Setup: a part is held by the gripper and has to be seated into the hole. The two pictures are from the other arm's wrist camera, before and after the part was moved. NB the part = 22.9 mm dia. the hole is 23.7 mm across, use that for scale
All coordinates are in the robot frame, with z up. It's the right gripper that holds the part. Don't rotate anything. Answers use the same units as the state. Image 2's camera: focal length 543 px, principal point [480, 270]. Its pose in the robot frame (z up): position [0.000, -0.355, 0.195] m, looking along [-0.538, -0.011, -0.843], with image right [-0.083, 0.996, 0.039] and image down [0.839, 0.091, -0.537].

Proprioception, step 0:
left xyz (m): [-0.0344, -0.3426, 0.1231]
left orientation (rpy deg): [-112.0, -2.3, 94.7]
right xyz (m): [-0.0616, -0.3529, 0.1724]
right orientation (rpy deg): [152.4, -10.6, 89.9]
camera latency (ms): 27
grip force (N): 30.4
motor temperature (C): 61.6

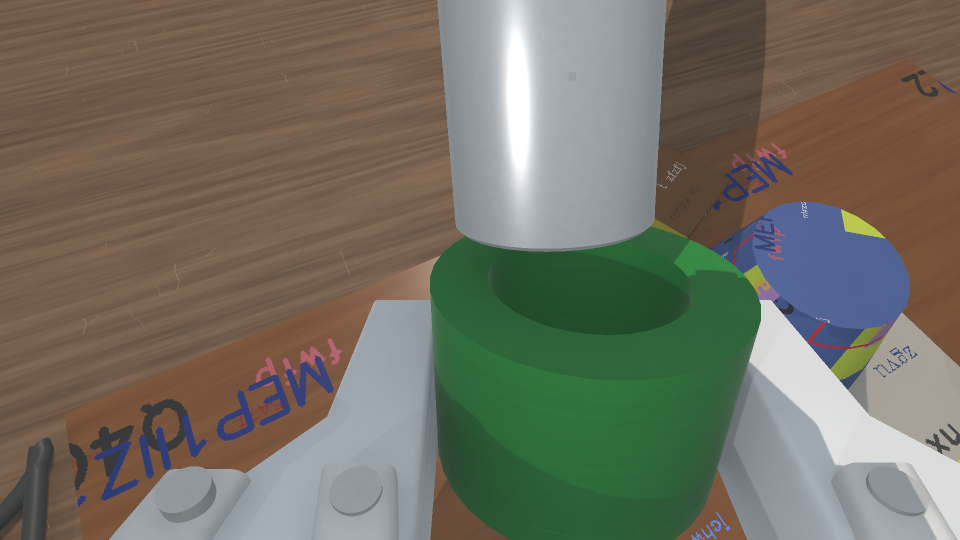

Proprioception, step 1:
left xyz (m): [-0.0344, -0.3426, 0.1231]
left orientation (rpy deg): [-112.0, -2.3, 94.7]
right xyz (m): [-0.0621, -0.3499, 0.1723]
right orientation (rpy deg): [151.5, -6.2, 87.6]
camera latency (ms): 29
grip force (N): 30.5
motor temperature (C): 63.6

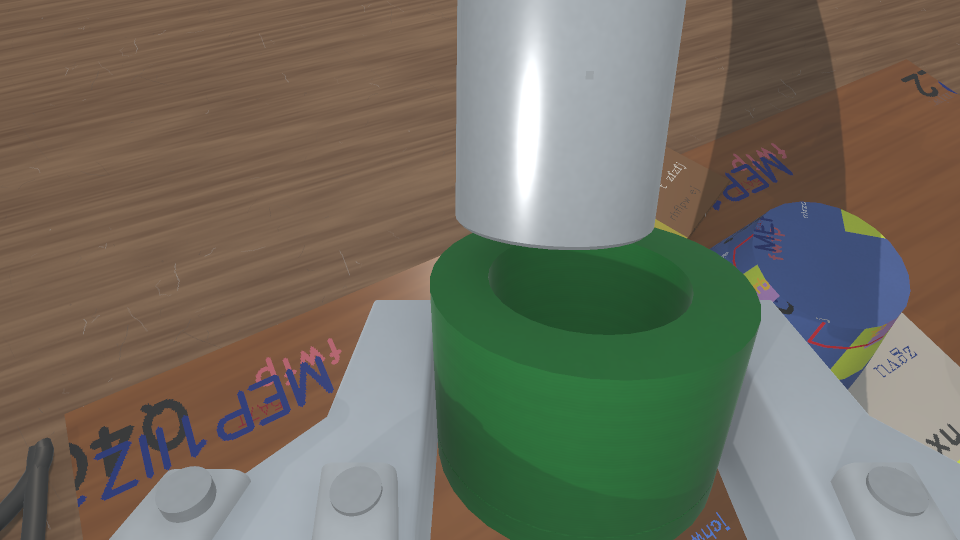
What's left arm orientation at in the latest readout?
[-112.0, -2.3, 94.7]
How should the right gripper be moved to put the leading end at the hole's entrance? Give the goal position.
[-0.0571, -0.3451, 0.1686]
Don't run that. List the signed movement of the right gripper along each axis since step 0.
[-0.0005, 0.0030, -0.0001]
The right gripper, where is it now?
[-0.0621, -0.3499, 0.1723]
